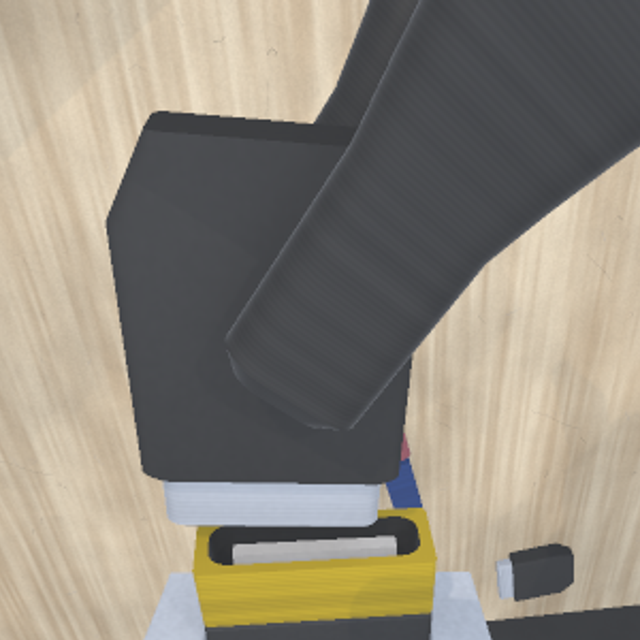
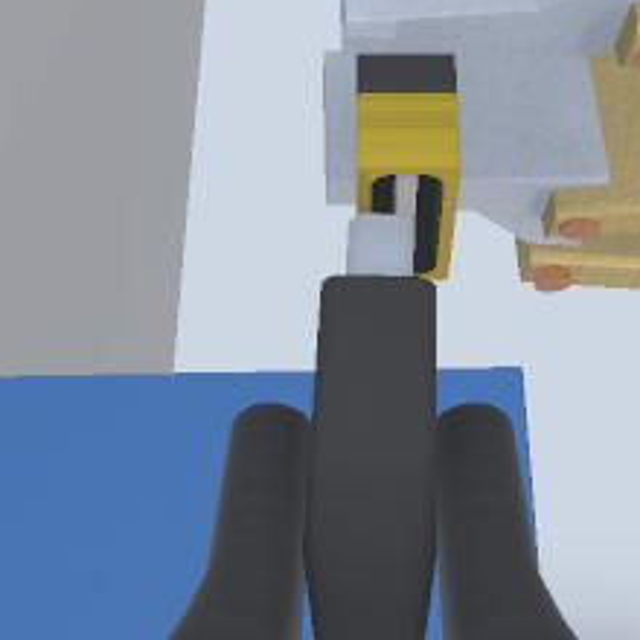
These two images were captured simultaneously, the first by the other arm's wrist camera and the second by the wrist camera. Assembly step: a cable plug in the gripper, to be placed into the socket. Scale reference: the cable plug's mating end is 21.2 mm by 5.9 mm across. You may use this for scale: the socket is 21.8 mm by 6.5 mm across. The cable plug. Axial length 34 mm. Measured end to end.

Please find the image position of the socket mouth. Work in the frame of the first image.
(314, 539)
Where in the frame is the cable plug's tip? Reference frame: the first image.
(274, 510)
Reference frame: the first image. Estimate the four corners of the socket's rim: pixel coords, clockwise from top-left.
(209, 525), (414, 515), (423, 554), (206, 566)
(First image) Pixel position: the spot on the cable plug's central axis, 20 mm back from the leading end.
(271, 316)
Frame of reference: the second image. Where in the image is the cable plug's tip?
(380, 268)
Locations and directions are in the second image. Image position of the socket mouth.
(405, 228)
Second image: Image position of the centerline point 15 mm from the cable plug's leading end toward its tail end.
(375, 430)
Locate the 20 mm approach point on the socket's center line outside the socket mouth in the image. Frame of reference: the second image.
(409, 454)
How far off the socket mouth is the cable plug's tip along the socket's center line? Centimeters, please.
0.2 cm
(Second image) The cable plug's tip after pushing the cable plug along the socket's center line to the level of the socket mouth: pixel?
(380, 246)
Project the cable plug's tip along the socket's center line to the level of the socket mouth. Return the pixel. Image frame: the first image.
(276, 527)
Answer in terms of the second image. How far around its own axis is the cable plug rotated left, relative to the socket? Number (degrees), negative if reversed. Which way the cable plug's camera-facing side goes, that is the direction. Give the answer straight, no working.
0
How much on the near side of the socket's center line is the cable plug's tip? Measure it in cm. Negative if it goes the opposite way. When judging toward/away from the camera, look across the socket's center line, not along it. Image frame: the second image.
-0.4
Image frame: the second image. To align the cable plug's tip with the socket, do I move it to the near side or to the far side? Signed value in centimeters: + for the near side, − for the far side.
0.4
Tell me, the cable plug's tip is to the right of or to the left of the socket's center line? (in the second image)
left
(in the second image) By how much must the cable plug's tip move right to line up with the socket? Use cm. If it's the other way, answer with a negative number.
0.2
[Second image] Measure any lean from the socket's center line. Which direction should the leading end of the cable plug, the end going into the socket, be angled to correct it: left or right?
left
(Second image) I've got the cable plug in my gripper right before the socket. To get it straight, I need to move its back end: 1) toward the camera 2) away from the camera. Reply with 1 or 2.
2
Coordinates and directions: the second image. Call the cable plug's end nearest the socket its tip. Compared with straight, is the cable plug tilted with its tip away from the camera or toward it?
It's tilted with its tip away from the camera.
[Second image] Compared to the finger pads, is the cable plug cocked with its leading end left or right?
right
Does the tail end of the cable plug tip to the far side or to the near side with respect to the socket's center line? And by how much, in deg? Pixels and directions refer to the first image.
far side, 2°
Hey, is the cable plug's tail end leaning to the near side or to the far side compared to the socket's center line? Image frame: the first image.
far side
